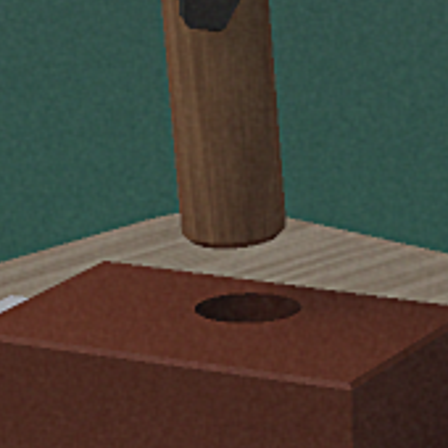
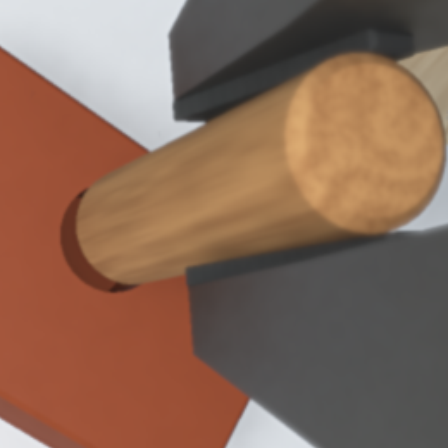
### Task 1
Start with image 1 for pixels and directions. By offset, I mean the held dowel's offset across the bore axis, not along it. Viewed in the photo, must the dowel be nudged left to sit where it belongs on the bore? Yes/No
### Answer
No
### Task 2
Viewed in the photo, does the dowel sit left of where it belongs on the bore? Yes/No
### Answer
Yes
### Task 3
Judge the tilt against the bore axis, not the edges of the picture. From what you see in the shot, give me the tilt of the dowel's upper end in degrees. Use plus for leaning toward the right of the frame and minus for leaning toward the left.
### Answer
-3°
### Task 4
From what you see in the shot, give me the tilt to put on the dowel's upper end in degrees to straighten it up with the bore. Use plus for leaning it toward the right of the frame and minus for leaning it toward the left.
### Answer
3°
